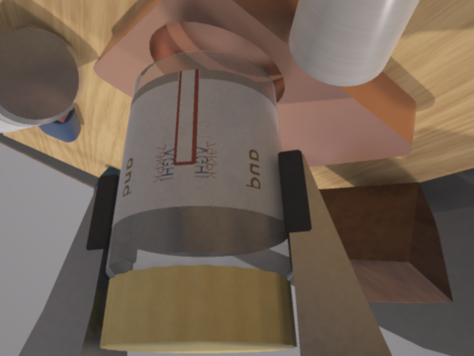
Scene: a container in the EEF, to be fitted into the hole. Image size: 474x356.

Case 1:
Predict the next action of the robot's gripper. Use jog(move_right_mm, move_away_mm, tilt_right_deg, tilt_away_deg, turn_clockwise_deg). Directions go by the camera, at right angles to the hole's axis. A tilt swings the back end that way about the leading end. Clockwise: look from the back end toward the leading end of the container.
jog(0.4, -0.3, -18, 10, 0)
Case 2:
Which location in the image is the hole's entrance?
(214, 71)
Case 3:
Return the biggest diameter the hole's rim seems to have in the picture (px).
143 px
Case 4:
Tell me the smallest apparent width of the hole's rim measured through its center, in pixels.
74 px
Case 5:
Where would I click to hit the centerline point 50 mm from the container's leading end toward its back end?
(200, 267)
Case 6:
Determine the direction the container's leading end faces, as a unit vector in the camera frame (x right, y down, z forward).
[0.00, -0.80, 0.60]
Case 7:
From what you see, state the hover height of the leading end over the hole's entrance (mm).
7.9 mm
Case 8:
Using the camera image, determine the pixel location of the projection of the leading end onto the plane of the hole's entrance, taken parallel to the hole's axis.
(213, 71)
